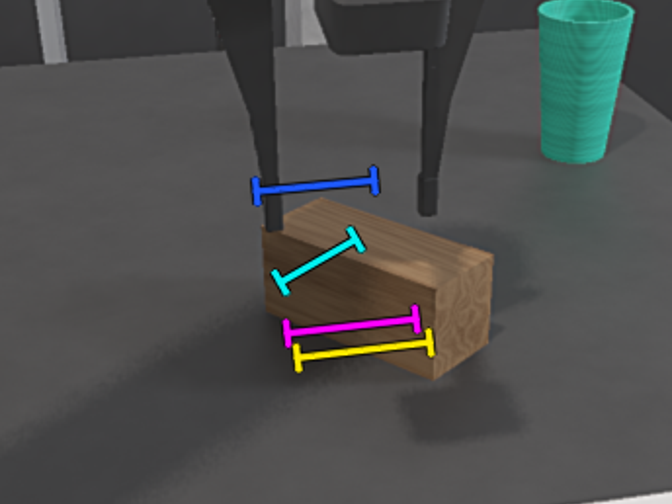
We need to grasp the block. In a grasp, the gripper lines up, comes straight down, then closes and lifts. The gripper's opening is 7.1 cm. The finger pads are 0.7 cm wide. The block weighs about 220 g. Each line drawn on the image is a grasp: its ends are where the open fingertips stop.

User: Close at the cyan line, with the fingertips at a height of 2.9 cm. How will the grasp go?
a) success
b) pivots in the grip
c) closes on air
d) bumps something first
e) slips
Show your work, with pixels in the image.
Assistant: Open fingertips: (280, 282) and (355, 239)
Way in: clear.
The fingers overlap it by 2.6 cm from their tips.
Width at the pads: 5.2 cm
Once gripped, the pads press on it head-on.
Weight: about 220 g
Center of mass: (374, 284), 4.3 cm horizontally from the middle of where it's gripped
The pads can hold that.
Answer: a
